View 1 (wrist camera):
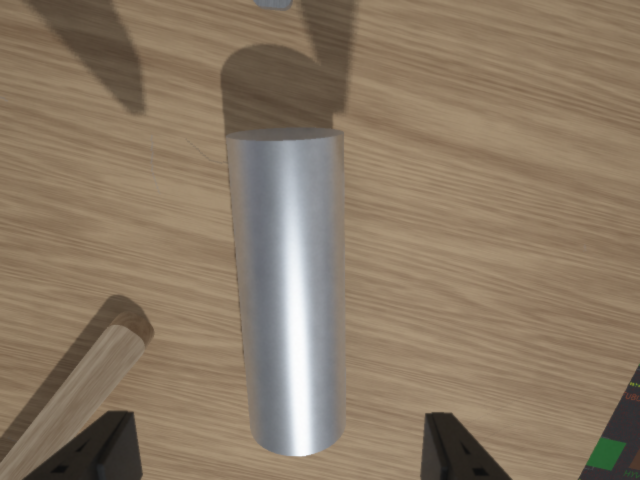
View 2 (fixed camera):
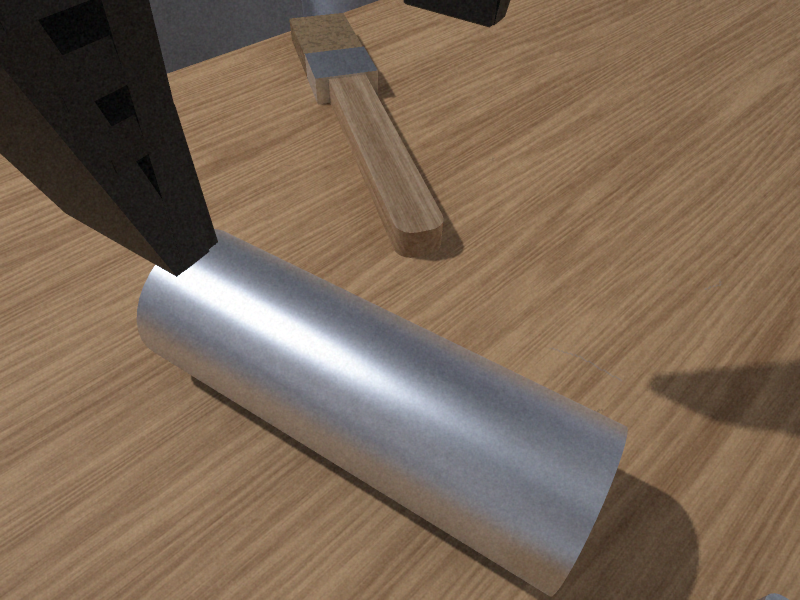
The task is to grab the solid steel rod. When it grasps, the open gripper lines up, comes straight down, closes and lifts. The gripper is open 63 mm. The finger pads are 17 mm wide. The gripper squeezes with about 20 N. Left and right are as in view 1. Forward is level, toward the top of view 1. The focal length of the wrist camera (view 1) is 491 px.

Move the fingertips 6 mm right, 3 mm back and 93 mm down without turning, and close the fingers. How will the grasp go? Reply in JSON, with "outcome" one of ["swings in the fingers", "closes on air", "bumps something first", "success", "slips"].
{"outcome": "success"}

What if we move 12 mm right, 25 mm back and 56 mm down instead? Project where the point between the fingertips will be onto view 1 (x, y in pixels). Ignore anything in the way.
(329, 388)

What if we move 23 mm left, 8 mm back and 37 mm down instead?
(216, 377)

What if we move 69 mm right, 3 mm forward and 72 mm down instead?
(489, 296)

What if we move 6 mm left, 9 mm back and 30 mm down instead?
(269, 393)

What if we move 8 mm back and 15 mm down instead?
(286, 428)
